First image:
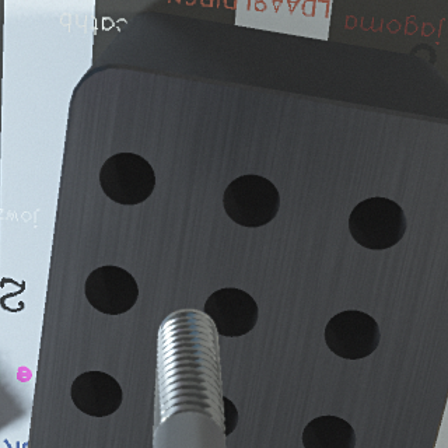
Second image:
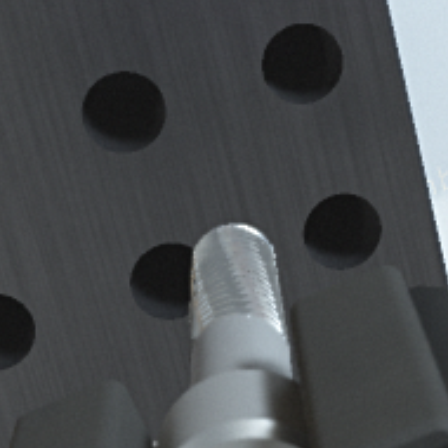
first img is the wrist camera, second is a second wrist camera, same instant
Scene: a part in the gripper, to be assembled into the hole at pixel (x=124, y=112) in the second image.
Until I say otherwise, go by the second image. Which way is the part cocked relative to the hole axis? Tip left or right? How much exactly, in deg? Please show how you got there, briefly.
Tip at (233, 262)
30 mm back along its center line: (244, 428)
If it were straight, that would be at (284, 412)
The difference has a component of 42.2 px left
At about 14.22 px/mm, that's 42.2 / 14.22 = 3.0 mm
Its tail end leans asin(3.0 / 30) = 6° that way, so its tip points right
So: 6 degrees right
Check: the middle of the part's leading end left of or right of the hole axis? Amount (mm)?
6.7 mm right
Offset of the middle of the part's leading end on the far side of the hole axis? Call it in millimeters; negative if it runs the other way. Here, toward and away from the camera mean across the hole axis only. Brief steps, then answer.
The second image: tip at (233, 262), hole at (124, 112)
The first image: tip at (187, 333), hole at (230, 312)
Let g be the gap along the axis, d the offset away from the second image's camera, and s the offset to the right in the second image
s ≈ 6.7 mm
In the second image it looks 15.3 mm out along the axis: 0.25 g + 0.96 d - 0.09 s = 15.3
In the first image it looks 3.1 mm out along the axis: 0.54 g - 0.84 d - 0.09 s = 3.1
Solving: g = 23.2 mm, d = 10.5 mm
So: +10.5
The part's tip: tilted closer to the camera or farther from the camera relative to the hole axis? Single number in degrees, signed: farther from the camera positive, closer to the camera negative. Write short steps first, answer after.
Tip at (233, 262)
30 mm back along its center line: (244, 428)
If it were straight, that would be at (284, 412)
The difference has a component of 4.9 px farther from the camera
At about 12.88 px/mm, that's 4.9 / 12.88 = 0.4 mm
Its tail end leans asin(0.4 / 30) = 1° that way, so its tip points closer to the camera
So: -1
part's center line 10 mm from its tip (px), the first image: (188, 383)
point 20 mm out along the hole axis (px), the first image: (225, 395)
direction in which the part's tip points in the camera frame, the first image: [-0.02, -0.22, 0.98]
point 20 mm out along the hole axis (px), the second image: (132, 165)
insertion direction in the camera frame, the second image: [-0.17, -0.21, 0.96]
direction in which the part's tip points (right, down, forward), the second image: [-0.08, -0.25, 0.97]
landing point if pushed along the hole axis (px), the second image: (207, 187)
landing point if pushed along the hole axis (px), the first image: (201, 246)
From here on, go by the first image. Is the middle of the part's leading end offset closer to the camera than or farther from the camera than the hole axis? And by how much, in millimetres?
11.0 mm closer
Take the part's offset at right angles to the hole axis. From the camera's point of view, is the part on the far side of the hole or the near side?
The near side
